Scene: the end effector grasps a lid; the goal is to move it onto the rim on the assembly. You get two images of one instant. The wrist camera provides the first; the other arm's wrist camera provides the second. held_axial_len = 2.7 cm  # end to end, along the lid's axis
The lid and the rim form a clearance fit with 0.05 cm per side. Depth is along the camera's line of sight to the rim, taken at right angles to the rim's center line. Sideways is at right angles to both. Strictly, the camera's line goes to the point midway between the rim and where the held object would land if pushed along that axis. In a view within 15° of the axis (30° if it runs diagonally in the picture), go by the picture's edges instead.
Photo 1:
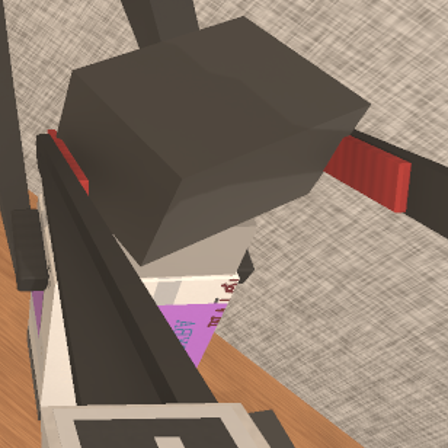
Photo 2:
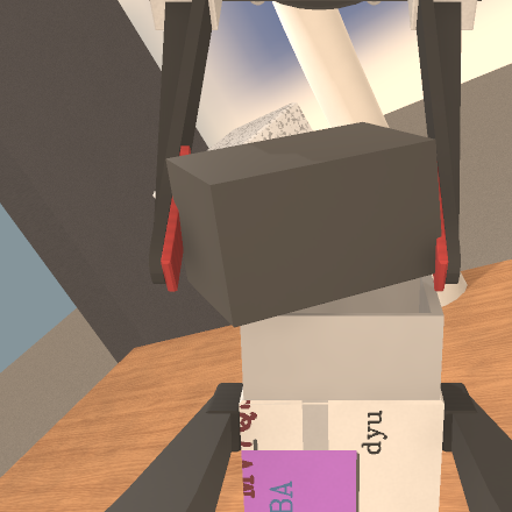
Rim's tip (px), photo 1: [143, 183]
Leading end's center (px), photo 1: [175, 176]
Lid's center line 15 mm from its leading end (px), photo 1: [197, 129]
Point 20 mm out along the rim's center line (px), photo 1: [159, 120]
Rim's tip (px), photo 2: [341, 291]
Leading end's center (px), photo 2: [312, 277]
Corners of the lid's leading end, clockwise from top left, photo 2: [188, 282], [373, 237], [443, 271], [233, 328]
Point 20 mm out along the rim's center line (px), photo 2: [341, 197]
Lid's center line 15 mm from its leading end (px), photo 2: [303, 206]
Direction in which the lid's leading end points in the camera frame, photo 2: [0.10, 0.92, 0.37]
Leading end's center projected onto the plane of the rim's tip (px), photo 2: [312, 290]
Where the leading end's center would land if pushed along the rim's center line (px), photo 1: [172, 185]
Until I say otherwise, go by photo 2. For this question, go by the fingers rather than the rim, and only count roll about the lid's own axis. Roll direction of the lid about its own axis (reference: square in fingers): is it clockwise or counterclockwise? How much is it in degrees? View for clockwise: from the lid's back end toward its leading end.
25° counterclockwise
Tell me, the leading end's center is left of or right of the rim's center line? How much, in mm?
6 mm left
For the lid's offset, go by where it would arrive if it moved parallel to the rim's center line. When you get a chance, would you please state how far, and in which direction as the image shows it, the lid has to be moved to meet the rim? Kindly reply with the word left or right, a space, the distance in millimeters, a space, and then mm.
right 6 mm
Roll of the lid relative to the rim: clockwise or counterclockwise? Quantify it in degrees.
25° counterclockwise
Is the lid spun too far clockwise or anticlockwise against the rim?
anticlockwise
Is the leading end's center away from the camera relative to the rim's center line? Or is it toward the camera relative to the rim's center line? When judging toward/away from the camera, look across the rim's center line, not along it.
Away
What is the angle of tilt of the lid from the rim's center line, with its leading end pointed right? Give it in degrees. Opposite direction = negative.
6
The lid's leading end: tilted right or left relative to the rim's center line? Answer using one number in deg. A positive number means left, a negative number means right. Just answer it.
-6
